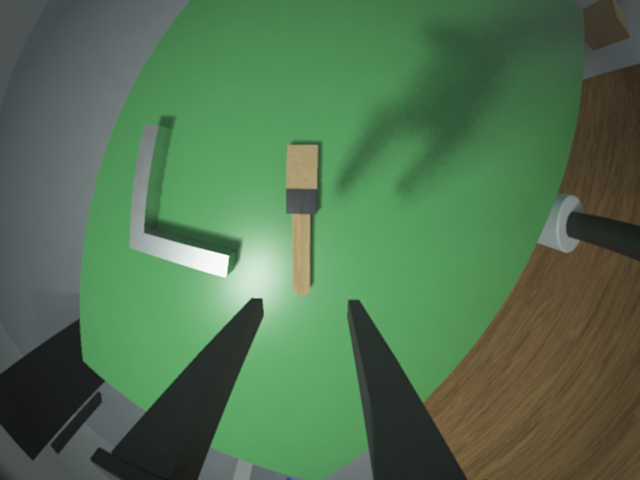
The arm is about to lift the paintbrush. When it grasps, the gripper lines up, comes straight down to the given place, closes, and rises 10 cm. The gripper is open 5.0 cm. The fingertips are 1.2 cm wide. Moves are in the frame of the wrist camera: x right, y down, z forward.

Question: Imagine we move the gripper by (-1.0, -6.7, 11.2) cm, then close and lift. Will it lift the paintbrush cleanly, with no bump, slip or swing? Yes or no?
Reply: Yes
